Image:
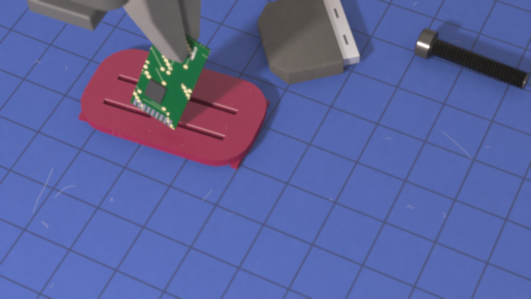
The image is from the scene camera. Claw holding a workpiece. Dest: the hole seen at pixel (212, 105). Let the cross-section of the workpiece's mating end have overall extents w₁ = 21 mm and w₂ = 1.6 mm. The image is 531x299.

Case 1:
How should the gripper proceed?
Swing the workpiece's top 21° left, pivoting on its tip. Roll it 4° counterclockwise, as seen from its top. Shift the workpiece 24.0 mm right and 4.9 mm away from the camera. Then slide it straight in.
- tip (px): (153, 115)
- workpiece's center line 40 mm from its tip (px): (180, 50)
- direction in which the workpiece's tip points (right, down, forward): [-0.33, 0.58, 0.75]
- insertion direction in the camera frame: [0.04, 0.57, 0.82]
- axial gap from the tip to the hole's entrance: 6.3 mm
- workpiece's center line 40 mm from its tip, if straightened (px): (139, 51)
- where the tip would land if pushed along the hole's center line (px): (155, 124)
